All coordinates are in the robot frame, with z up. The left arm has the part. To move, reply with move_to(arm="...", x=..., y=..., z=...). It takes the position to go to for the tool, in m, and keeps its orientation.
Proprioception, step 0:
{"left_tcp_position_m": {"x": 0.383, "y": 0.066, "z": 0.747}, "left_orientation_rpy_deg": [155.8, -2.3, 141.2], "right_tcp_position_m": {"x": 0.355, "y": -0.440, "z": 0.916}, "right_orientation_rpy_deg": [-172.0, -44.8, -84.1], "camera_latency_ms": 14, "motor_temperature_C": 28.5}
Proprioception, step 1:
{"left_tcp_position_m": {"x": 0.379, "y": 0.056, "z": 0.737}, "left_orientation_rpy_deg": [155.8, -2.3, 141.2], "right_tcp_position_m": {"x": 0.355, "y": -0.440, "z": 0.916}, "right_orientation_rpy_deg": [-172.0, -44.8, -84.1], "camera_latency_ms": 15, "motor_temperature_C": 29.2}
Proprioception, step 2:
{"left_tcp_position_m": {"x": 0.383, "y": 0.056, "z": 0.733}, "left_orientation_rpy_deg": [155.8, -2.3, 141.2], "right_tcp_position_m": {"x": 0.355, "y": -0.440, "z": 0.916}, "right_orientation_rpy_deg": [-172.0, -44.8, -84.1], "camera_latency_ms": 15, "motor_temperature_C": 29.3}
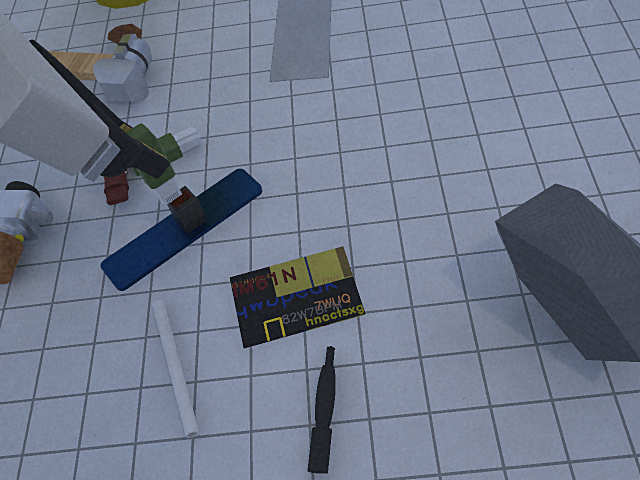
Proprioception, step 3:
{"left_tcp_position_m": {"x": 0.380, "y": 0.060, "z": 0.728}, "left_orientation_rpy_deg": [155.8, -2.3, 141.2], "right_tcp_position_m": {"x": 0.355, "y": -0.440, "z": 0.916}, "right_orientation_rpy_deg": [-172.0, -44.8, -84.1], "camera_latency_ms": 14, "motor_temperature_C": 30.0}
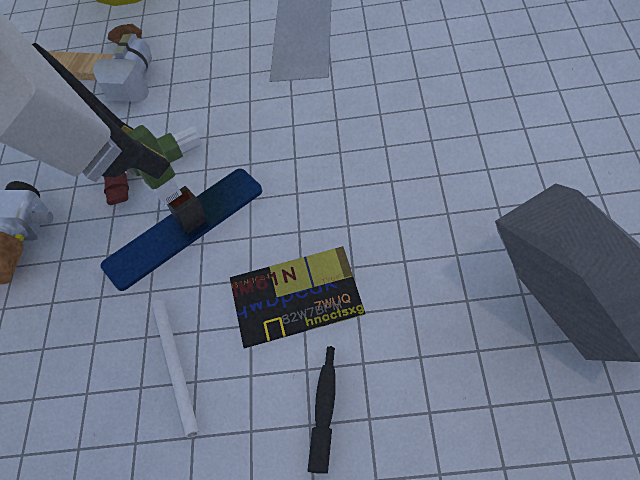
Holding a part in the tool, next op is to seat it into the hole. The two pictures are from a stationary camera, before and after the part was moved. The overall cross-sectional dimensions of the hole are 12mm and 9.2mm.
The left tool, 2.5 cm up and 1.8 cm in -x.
move_to(arm="left", x=0.362, y=0.060, z=0.753)

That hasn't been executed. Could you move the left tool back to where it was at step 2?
move_to(arm="left", x=0.383, y=0.056, z=0.733)

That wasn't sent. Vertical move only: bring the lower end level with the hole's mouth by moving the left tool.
move_to(arm="left", x=0.380, y=0.060, z=0.725)
